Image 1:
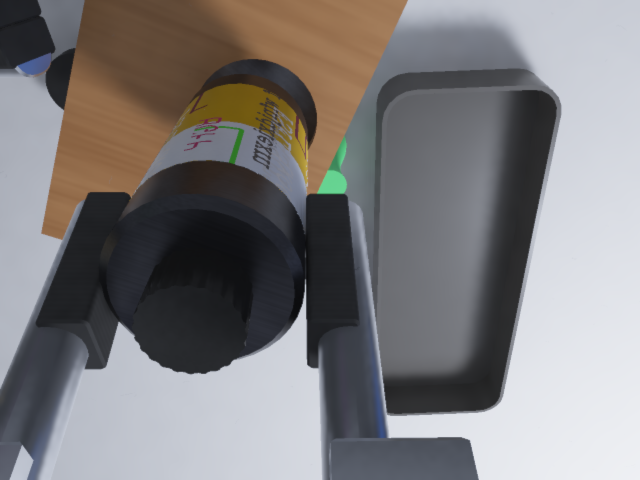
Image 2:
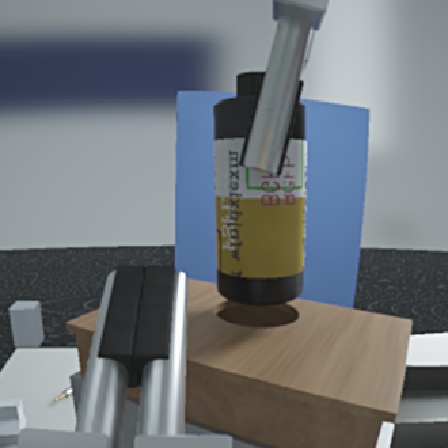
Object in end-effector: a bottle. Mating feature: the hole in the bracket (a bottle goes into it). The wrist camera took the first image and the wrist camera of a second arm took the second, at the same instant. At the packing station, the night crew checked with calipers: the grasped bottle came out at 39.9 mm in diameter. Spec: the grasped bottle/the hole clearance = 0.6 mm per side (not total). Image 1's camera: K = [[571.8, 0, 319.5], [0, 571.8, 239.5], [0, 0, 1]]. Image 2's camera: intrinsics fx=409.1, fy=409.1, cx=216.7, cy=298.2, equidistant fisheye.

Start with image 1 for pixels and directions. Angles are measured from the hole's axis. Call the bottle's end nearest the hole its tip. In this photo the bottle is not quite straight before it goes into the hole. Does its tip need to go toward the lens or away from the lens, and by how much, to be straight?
Toward the lens, 2°
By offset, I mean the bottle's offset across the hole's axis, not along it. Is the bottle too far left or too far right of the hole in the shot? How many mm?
Left, 2.3 mm
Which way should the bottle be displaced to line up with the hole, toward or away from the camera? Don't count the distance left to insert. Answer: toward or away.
toward
